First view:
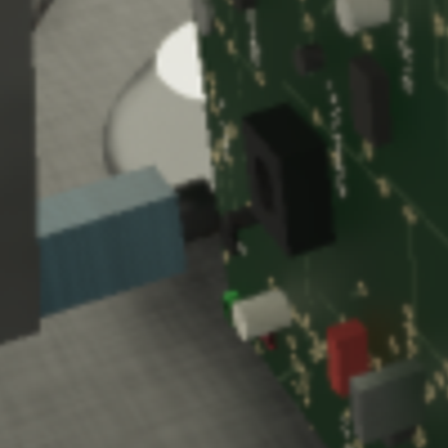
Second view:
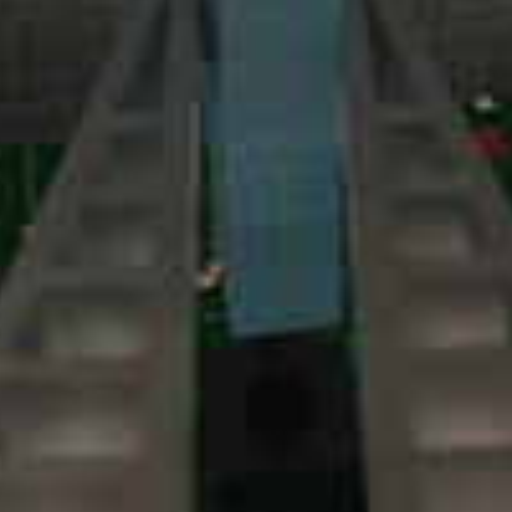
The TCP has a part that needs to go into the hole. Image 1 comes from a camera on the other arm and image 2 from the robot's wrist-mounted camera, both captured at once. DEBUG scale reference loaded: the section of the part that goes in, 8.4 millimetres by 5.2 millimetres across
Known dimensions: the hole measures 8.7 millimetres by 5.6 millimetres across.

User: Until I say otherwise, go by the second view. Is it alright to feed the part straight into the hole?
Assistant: Yes. It's lined up and straight, so slide it straight in.
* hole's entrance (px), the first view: (264, 187)
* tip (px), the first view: (211, 204)
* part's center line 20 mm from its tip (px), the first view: (66, 250)
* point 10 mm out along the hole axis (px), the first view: (194, 209)
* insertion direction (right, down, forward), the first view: [0.92, -0.30, 0.24]
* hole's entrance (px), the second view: (279, 408)
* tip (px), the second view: (276, 337)
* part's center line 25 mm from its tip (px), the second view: (269, 70)
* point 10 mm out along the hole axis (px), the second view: (276, 314)
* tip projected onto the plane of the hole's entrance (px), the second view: (278, 407)
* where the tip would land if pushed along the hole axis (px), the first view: (265, 187)
